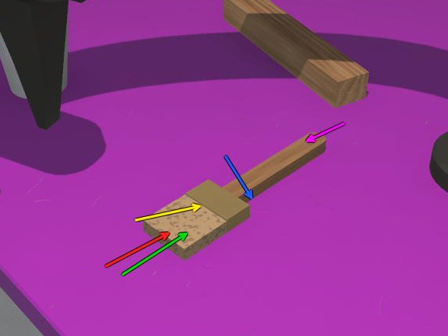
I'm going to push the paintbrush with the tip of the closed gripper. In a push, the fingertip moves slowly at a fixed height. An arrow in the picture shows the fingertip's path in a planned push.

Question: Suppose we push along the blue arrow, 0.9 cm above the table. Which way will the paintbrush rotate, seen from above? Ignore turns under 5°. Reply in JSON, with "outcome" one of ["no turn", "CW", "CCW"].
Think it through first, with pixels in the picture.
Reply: The push goes from [225, 156] to [251, 197].
In the picture, it goes mostly down.
The center of mass is at [231, 196].
The push's line passes right of the center of mass.
Pushing down, right of the center of mass, turns it clockwise.
Answer: {"outcome": "CW"}
